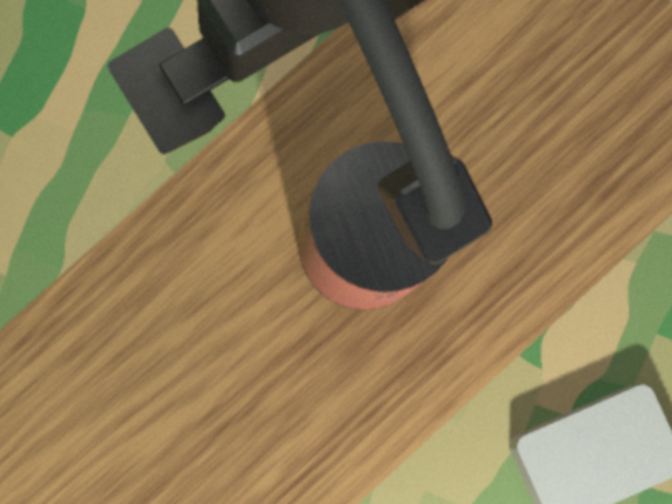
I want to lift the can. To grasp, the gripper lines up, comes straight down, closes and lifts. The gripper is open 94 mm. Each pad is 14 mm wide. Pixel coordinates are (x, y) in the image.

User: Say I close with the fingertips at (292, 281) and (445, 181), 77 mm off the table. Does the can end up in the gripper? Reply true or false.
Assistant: true
